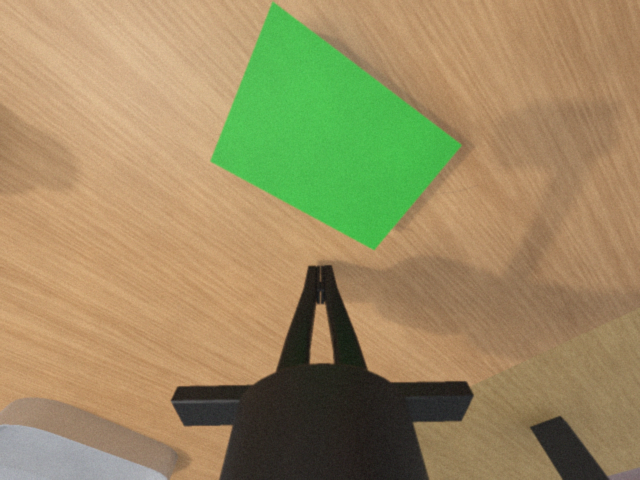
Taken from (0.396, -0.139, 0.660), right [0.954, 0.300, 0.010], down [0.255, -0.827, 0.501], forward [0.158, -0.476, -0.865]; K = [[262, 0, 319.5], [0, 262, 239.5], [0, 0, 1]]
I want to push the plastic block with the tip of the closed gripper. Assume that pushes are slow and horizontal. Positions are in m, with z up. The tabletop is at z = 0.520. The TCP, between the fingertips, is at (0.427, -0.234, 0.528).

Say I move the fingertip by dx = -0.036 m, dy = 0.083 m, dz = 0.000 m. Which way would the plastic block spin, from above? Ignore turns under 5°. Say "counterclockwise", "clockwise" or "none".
clockwise
